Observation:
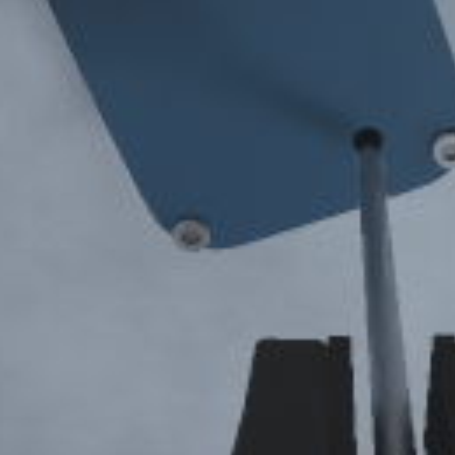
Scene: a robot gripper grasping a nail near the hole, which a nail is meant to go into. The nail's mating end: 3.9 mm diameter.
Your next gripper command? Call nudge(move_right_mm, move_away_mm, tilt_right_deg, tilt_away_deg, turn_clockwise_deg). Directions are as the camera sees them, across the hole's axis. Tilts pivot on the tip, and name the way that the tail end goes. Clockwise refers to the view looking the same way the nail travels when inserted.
nudge(0.0, -0.2, 0, 1, 0)
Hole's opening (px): (367, 141)
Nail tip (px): (368, 145)
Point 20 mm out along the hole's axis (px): (373, 200)
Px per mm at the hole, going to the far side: 5.5
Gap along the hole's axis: 1.2 mm
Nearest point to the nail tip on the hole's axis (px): (368, 144)
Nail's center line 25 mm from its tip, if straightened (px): (375, 223)
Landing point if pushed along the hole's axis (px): (368, 142)
